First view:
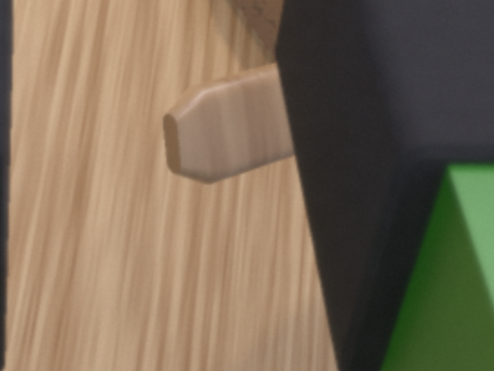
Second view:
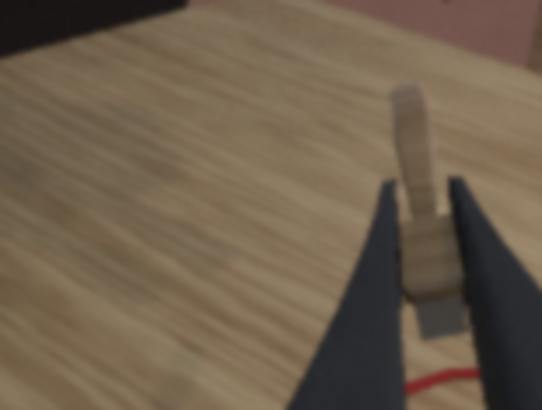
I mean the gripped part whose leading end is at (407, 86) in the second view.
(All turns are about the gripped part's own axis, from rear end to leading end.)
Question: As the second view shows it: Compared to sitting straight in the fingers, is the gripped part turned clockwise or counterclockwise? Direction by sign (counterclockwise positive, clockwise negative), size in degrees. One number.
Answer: +9
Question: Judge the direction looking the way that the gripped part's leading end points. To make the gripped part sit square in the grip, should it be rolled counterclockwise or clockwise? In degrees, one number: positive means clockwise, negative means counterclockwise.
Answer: +9
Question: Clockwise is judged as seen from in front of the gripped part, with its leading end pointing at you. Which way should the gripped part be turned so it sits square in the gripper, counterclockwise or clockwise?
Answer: Counterclockwise
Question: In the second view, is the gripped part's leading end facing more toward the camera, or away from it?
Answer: Away
